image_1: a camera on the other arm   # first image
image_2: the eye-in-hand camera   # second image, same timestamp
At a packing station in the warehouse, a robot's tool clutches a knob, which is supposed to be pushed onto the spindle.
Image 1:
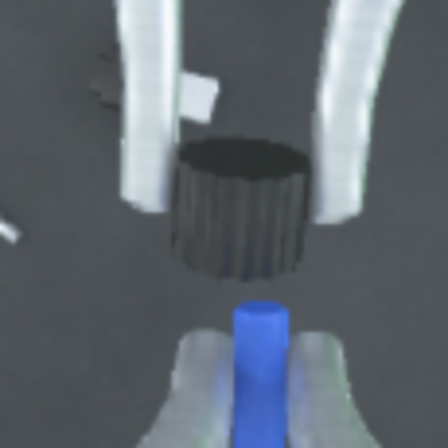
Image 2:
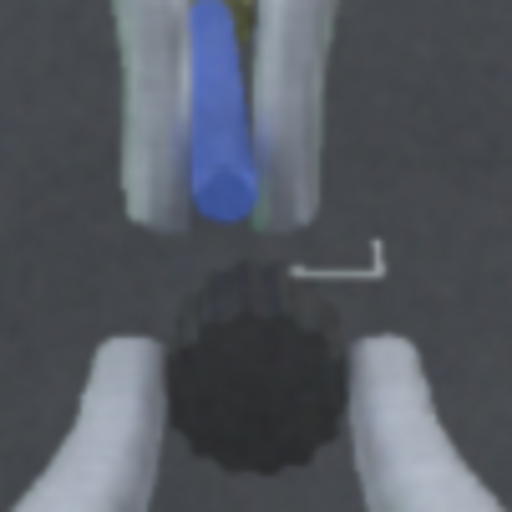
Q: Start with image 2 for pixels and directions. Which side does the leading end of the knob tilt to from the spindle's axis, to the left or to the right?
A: Right
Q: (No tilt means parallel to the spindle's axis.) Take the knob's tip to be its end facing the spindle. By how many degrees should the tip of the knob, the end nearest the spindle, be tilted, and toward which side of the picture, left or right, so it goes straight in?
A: 2.8° to the left
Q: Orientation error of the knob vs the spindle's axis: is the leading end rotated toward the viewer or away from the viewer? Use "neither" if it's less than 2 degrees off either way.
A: Away
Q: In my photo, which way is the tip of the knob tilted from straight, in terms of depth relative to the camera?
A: Away from the camera
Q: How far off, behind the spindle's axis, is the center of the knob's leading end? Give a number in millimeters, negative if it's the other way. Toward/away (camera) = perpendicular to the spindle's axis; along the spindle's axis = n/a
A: 16.3
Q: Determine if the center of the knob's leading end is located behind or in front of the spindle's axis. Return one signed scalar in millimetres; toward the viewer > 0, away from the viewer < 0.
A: -16.3
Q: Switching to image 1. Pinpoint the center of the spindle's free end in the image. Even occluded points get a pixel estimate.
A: (261, 307)
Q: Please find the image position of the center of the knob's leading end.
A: (236, 252)
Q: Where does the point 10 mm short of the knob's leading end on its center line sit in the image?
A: (241, 188)
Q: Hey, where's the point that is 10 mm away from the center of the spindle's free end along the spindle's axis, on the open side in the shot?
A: (261, 233)
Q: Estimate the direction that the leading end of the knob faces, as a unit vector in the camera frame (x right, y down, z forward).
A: [-0.07, 0.97, 0.25]
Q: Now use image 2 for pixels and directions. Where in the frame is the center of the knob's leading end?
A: (256, 337)
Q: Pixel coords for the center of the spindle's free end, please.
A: (226, 196)
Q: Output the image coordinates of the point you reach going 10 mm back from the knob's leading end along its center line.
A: (256, 376)
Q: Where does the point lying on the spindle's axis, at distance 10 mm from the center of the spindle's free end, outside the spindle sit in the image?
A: (230, 238)
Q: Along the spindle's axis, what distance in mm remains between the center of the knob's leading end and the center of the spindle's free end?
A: 2.4 mm
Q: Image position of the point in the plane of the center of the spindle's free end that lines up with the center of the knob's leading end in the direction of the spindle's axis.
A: (255, 326)
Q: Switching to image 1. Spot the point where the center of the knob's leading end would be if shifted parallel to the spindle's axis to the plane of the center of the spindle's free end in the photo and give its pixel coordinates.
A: (236, 269)
